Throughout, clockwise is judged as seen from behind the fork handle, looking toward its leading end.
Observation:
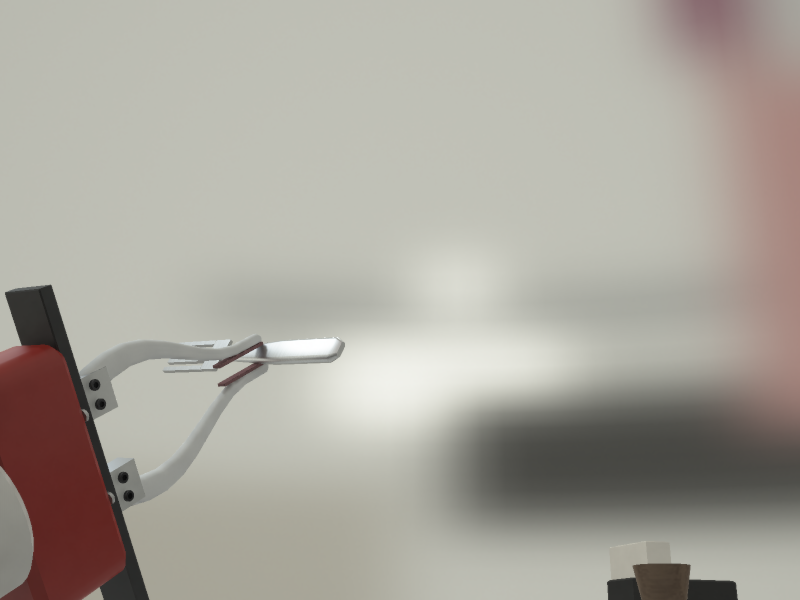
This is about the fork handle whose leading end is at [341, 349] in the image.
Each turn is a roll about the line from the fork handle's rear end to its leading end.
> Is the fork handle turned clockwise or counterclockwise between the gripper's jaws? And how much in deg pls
Clockwise, 31 deg
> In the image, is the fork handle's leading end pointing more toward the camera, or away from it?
Toward
